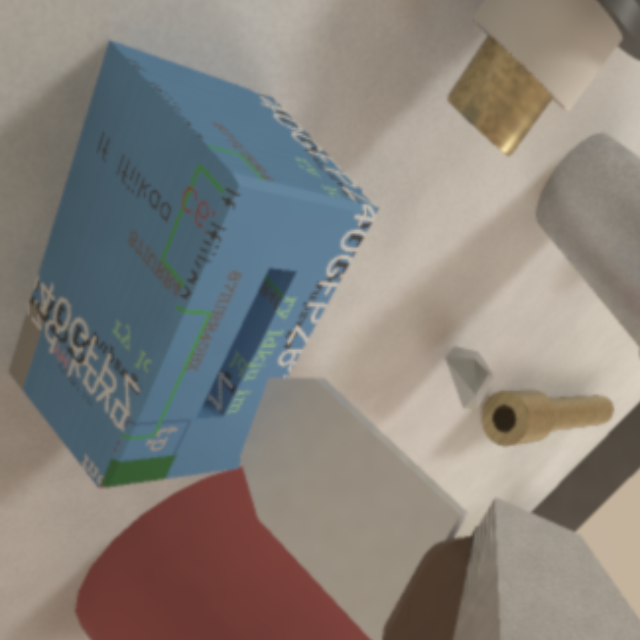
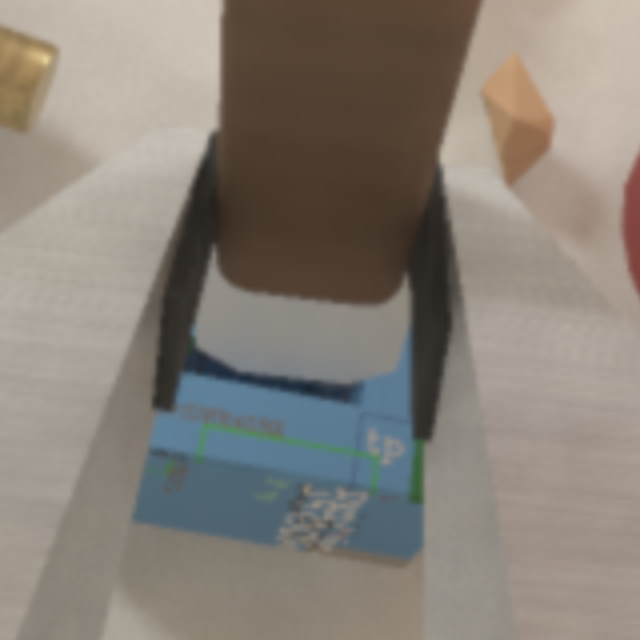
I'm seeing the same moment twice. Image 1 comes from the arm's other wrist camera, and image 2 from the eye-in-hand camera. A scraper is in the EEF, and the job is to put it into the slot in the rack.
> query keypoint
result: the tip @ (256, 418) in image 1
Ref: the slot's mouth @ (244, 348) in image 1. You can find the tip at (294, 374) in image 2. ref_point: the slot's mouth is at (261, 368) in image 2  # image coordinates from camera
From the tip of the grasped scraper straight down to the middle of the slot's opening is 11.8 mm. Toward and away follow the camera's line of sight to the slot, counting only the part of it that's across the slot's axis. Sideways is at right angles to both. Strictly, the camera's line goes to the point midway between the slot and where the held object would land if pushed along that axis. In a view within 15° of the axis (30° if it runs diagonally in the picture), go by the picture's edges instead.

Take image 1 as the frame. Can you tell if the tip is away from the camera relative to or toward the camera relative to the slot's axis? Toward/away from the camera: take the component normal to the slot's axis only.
toward
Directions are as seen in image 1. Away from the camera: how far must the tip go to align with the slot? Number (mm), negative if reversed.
2.6
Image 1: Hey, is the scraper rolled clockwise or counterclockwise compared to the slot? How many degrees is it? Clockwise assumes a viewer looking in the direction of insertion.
1 degree counterclockwise
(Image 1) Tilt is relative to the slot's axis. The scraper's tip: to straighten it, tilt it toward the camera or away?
Toward, by 8°.
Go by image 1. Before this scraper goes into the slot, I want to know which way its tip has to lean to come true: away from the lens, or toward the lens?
Toward the lens
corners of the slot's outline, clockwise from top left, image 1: (269, 267), (297, 271), (223, 416), (195, 418)
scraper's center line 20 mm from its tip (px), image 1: (341, 504)
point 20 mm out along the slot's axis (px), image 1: (324, 440)
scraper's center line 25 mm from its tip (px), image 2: (305, 298)
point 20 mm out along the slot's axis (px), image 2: (290, 305)
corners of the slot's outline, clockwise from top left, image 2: (161, 329), (365, 369), (361, 406), (153, 367)
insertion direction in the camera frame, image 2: [-0.29, 0.49, 0.82]
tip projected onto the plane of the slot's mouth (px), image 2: (277, 408)
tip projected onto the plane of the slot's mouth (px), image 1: (209, 363)
